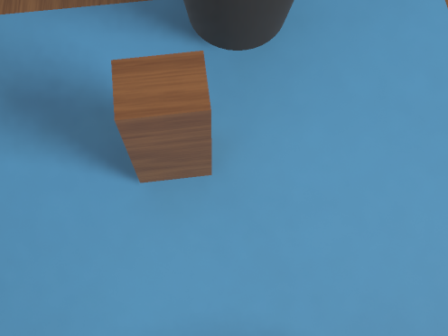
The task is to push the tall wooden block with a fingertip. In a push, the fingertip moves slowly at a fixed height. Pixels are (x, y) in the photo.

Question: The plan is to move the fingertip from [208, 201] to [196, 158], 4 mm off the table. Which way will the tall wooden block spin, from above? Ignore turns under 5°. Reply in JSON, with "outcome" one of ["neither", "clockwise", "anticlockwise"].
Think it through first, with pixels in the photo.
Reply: In the photo, it goes mostly up.
The center of mass is at [167, 124]. Projected to the push's height, it's at [173, 151].
The push's line passes right of the center of mass.
Pushing up, right of the center of mass, turns it counterclockwise.
Answer: {"outcome": "anticlockwise"}
